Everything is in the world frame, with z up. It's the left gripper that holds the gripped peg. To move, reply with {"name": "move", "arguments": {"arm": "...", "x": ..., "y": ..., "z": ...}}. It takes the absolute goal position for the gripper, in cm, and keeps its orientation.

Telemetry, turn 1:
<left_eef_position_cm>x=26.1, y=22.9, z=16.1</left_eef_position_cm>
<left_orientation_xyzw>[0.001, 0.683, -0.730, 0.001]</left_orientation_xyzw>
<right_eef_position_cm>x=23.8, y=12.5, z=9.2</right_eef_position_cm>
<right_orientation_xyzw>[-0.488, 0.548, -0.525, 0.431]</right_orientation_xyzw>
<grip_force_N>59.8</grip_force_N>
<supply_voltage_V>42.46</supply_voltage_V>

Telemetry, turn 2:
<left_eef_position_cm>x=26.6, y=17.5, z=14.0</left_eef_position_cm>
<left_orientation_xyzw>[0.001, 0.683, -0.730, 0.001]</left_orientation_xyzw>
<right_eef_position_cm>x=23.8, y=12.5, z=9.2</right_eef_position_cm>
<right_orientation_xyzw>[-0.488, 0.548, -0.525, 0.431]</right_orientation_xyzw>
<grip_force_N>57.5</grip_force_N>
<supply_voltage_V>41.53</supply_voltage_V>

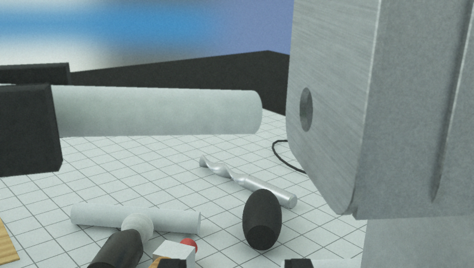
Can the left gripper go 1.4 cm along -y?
{"name": "move", "arguments": {"arm": "left", "x": 26.6, "y": 16.1, "z": 14.0}}

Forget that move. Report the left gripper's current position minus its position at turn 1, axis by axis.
x=0.5, y=-5.4, z=-2.1

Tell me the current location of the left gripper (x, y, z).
x=26.6, y=17.5, z=14.0
